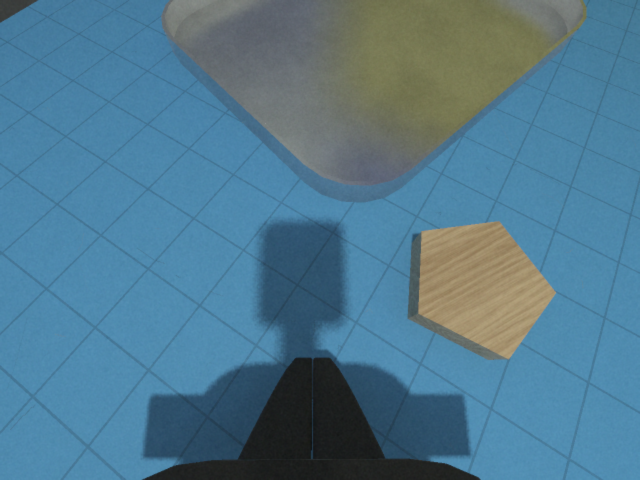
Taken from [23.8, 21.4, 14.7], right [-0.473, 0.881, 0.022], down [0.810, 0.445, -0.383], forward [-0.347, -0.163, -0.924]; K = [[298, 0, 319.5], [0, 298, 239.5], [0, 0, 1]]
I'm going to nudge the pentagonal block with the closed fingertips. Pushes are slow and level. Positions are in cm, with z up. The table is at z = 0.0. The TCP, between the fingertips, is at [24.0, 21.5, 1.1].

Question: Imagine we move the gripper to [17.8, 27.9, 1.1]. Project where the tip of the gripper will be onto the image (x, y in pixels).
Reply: [499, 310]

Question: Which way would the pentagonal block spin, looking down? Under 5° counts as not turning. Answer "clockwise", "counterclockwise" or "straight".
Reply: counterclockwise
